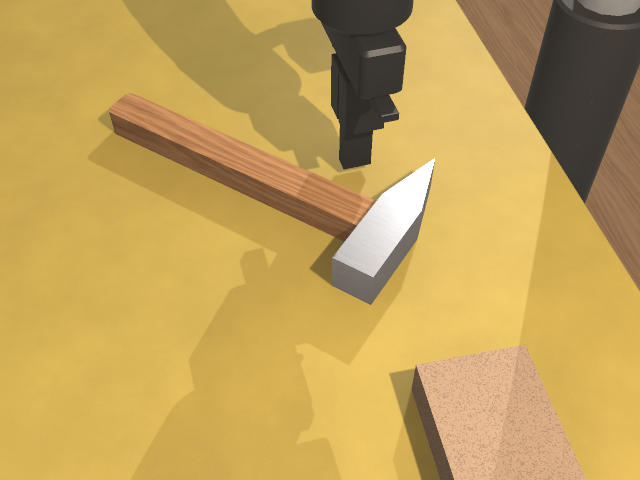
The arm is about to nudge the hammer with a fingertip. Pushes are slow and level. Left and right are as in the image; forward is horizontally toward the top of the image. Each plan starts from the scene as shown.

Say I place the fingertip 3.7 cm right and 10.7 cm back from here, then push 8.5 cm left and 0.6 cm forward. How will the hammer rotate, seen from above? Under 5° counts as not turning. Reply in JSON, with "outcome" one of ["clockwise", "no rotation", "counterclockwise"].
{"outcome": "clockwise"}

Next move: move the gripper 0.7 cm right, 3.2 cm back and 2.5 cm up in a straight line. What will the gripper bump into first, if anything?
Nothing

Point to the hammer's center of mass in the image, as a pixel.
[368, 226]

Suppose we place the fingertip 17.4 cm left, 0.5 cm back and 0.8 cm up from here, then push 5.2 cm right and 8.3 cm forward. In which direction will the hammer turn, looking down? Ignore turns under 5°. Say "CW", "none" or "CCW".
CW

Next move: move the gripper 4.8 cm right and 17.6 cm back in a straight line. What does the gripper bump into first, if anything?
The hammer

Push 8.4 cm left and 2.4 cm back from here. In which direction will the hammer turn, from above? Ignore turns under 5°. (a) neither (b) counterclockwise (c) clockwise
b

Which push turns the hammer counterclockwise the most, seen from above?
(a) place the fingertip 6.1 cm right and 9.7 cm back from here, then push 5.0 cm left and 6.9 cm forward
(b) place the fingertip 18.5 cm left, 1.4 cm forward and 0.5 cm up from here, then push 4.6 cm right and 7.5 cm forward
(a)

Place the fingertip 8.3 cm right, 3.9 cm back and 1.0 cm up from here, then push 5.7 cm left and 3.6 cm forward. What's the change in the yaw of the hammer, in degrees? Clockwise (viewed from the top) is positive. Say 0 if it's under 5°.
-28

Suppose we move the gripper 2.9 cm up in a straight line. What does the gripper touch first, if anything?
Nothing

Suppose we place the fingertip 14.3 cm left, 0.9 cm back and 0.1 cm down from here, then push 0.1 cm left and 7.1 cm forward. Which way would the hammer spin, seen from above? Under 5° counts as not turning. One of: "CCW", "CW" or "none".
CW
